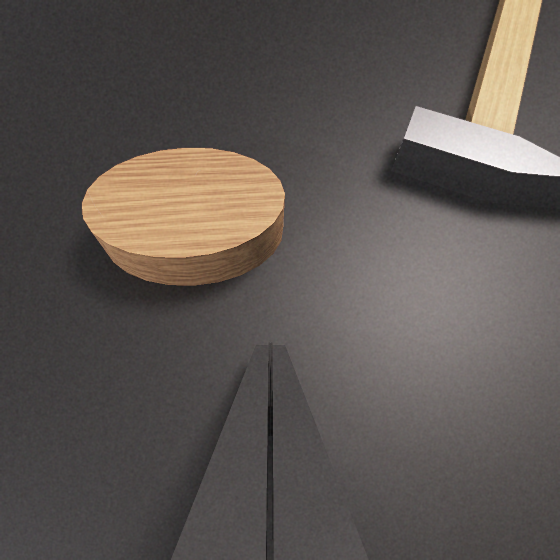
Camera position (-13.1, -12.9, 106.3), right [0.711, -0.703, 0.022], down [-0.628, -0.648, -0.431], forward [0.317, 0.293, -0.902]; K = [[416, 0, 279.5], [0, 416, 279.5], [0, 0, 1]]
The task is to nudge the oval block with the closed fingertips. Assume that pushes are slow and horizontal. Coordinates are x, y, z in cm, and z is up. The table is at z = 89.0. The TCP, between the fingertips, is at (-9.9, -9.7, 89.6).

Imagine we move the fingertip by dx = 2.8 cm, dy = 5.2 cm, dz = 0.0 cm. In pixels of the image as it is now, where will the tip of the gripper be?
(236, 236)

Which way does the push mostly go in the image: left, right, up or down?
up

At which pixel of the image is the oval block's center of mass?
(190, 216)

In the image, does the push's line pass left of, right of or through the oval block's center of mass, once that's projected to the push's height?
Right of it

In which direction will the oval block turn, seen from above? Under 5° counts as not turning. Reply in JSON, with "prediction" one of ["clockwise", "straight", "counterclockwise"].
{"prediction": "counterclockwise"}

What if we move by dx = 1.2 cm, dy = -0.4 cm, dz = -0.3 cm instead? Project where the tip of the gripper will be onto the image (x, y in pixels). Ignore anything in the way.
(297, 345)
